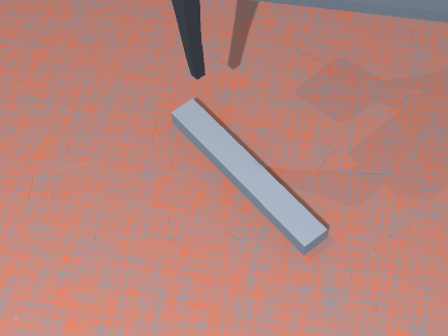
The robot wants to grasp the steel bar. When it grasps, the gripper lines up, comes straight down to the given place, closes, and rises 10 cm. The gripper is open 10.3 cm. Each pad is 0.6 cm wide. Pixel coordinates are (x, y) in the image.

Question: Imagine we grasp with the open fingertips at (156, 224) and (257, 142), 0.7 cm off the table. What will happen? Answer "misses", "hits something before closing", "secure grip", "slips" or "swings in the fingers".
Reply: secure grip
